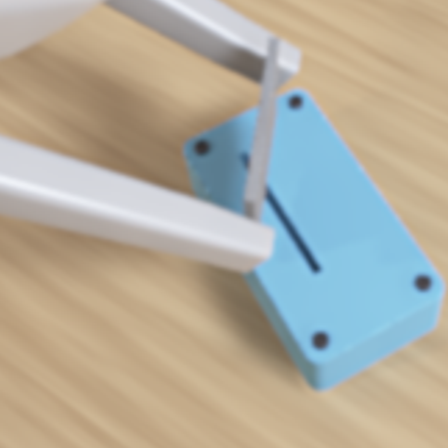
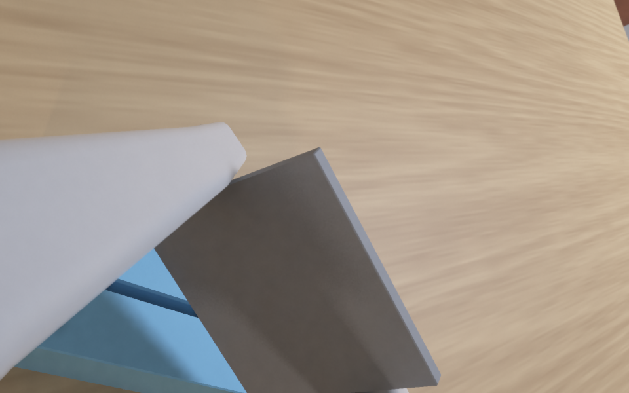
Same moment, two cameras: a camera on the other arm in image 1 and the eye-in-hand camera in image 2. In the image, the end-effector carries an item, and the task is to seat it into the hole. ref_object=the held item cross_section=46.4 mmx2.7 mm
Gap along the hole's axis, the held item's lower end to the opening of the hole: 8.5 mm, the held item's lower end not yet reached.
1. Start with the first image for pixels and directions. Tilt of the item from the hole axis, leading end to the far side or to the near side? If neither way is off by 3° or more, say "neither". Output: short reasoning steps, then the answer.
If it were straight, the item would be seen about 31° from end-on
It's seen about 24° from end-on
Its rear end leans 31 - 24 = 7° to the near side, so its leading end points to the far side
So: Far side
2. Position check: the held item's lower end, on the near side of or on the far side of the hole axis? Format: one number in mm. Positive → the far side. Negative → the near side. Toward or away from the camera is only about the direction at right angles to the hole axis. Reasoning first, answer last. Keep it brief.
The first image: leading end at (261, 188), hole at (278, 210)
The second image: leading end at (199, 310), hole at (196, 310)
Let g be the gap along the axis, d the offset away from the first image's camera, and s the offset to the right in the first image
s ≈ -4.3 mm
In the first image it looks 6.8 mm out along the axis: 0.49 g + 0.87 d + 0.01 s = 6.8
In the second image it looks 0.5 mm out along the axis: 0.57 g - 0.5 d + 0.65 s = 0.5
Solving: g = 8.5 mm, d = 3.1 mm
So: 3.1
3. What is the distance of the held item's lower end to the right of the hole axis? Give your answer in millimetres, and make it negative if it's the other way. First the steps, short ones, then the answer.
Leading end at (261, 188), hole at (278, 210)
Gap along the axis ≈ 8.5 mm
Pushed straight in, it lands at (263, 203)
Its miss has a component of 14.4 px left
Scale that way ≈ 3.39 px/mm
Offset = 14.4 / 3.39 = 4.2 mm
So: -4.2
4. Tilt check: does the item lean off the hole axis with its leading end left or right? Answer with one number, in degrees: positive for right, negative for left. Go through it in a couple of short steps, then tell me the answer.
Leading end at (261, 188)
30 mm back along its center line: (262, 141)
If it were straight, that would be at (253, 130)
The difference has a component of 7.0 px right
At about 3.82 px/mm, that's 7.0 / 3.82 = 1.8 mm
Its rear end leans asin(1.8 / 30) = 3° that way, so its leading end points left
So: -3
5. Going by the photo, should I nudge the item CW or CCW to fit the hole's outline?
Nudge it 36° CCW.
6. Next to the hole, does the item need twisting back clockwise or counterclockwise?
counterclockwise
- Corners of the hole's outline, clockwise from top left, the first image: (237, 155), (246, 150), (323, 270), (313, 275)
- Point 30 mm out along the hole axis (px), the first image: (272, 155)
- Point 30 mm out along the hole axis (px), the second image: (285, 283)
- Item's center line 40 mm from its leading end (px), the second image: (358, 277)
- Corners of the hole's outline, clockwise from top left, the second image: (100, 273), (277, 329), (276, 341), (97, 287)
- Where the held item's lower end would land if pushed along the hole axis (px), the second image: (177, 317)
